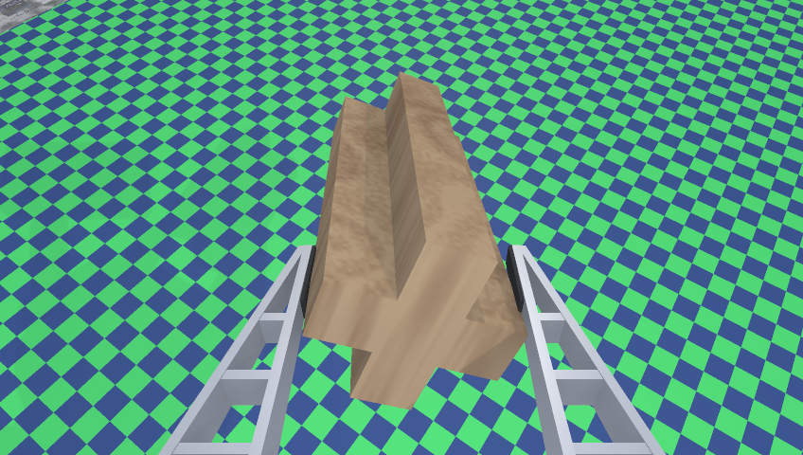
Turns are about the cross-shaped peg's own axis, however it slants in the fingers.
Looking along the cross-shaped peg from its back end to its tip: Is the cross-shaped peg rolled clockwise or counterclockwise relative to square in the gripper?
clockwise
